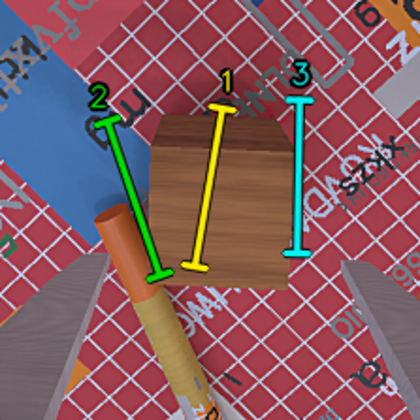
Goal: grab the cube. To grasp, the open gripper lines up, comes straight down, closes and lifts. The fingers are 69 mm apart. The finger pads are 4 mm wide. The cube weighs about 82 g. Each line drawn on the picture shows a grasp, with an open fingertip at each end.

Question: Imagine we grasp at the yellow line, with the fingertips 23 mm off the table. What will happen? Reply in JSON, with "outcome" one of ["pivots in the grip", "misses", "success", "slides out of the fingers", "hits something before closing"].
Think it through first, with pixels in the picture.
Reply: Open fingertips: [194, 266] and [222, 108]
Way in: clear.
The fingers overlap it by 29 mm from their tips.
Width at the pads: 52 mm
Once gripped, the pads press on it about 5° from head-on.
Weight: about 82 g
Center of mass: [218, 192], 4 mm horizontally from the middle of where it's gripped
The pads can hold that.
Answer: {"outcome": "success"}
